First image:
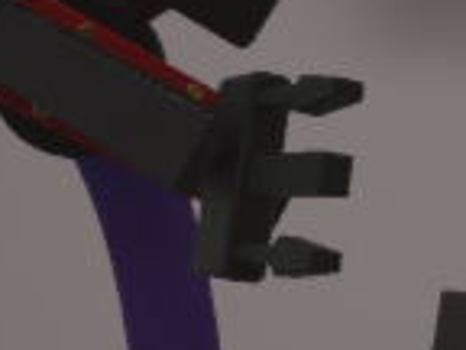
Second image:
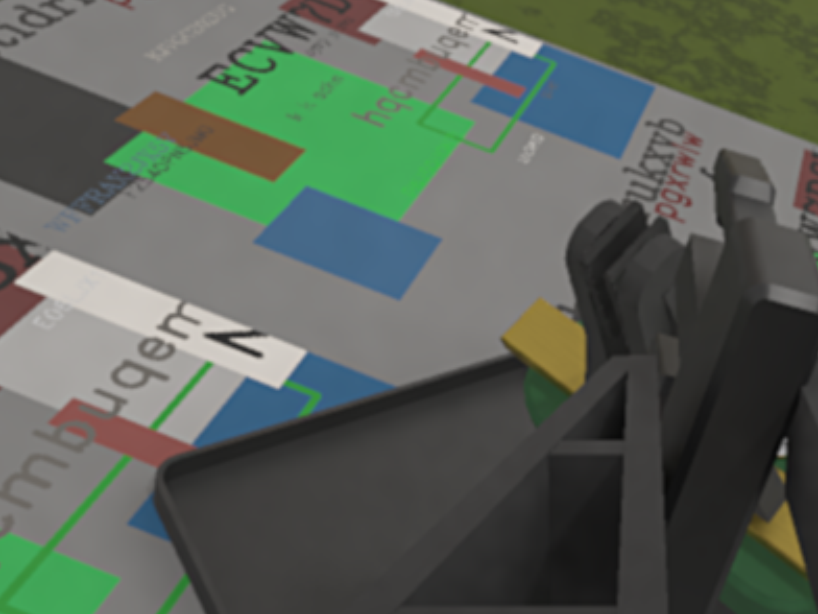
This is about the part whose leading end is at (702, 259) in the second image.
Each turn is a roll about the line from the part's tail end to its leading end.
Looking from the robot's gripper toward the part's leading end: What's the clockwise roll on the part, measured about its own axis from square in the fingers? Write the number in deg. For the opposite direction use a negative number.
17.2
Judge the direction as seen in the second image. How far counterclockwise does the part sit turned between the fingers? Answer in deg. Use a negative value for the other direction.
-17.2
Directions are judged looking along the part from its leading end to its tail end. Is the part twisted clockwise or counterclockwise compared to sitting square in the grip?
Counterclockwise
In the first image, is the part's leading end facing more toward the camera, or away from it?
Toward
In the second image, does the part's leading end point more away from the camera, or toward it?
Away
